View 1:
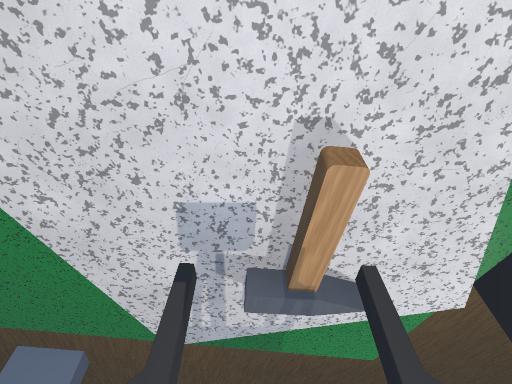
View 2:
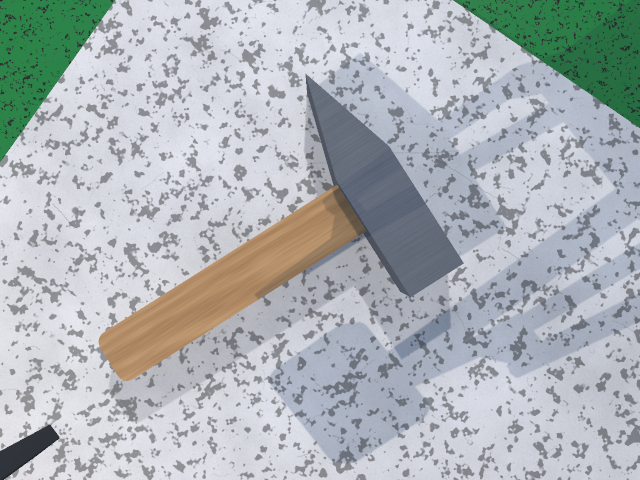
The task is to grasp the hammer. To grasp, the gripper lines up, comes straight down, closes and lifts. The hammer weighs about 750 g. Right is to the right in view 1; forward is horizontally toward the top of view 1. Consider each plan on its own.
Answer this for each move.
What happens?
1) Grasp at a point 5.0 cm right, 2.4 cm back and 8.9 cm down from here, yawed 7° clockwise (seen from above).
It swings in the fingers, since they grip too far from its center of mass.
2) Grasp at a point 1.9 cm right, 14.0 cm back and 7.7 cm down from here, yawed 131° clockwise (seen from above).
A finger hits the hammer on the way in.
